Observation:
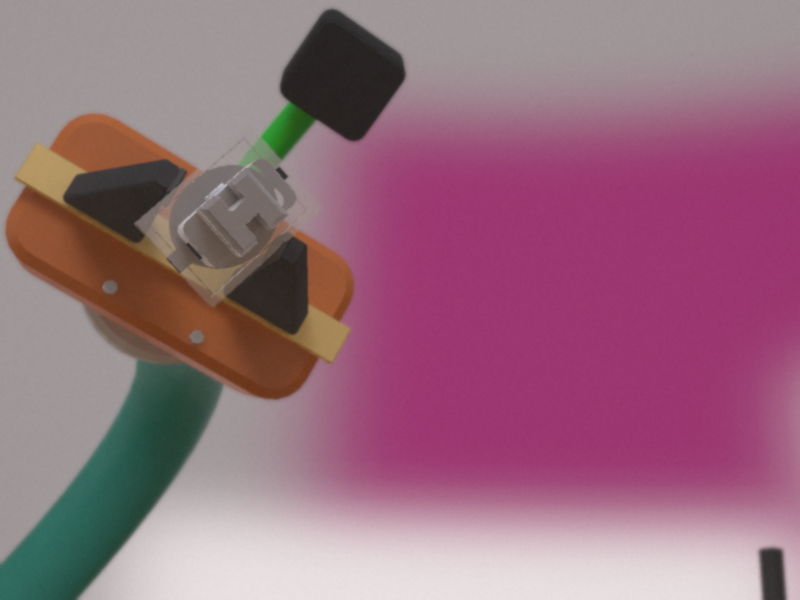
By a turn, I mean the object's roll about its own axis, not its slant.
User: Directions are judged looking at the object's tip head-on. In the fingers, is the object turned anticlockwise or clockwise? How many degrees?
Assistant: Clockwise, 17°
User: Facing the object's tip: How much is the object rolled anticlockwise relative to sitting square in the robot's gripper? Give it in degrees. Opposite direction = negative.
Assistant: -17
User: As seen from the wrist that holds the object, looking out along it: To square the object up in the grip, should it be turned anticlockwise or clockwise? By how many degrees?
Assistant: Clockwise, 17°
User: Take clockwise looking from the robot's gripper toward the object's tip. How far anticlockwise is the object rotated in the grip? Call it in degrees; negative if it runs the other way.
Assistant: 17
